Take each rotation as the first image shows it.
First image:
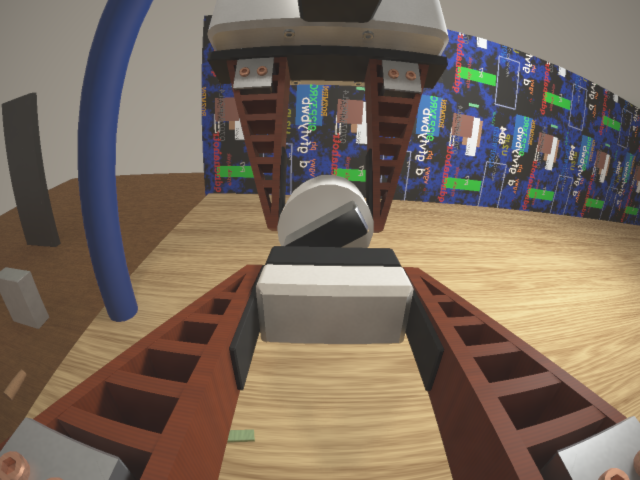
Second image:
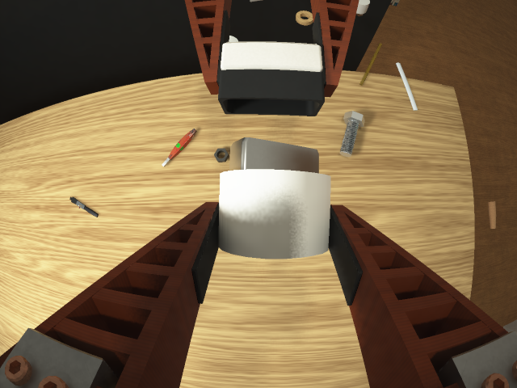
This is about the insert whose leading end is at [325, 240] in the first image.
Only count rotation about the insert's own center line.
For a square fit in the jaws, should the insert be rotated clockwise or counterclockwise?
Clockwise
